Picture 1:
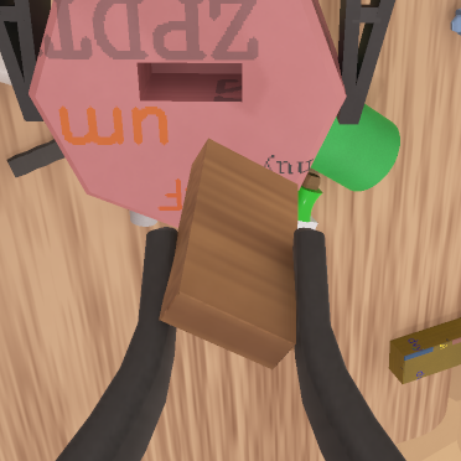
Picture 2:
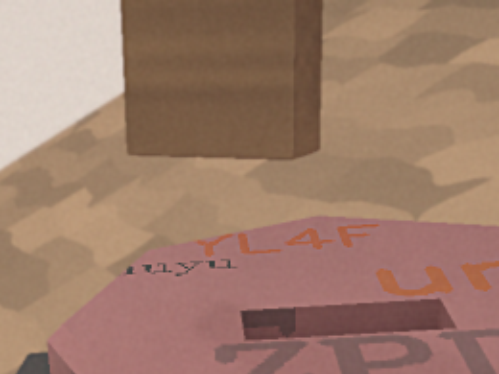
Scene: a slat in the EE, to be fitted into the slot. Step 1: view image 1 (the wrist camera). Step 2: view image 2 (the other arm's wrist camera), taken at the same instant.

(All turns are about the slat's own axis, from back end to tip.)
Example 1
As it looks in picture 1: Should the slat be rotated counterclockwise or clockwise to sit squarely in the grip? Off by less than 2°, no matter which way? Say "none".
Counterclockwise

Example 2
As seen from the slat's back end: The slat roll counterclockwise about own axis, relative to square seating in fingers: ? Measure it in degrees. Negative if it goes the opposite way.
-29
